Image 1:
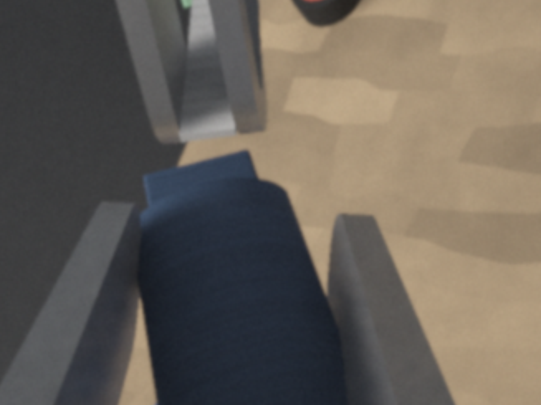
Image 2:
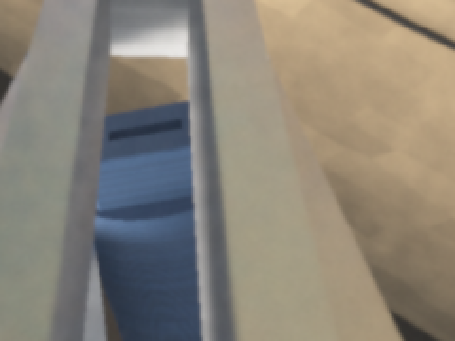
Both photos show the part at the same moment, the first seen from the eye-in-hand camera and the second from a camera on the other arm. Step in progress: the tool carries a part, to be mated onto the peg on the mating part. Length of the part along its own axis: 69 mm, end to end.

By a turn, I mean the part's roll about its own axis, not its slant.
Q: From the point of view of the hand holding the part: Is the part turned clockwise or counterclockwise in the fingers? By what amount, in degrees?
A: counterclockwise, 11°

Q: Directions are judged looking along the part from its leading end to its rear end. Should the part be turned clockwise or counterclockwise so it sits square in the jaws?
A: counterclockwise
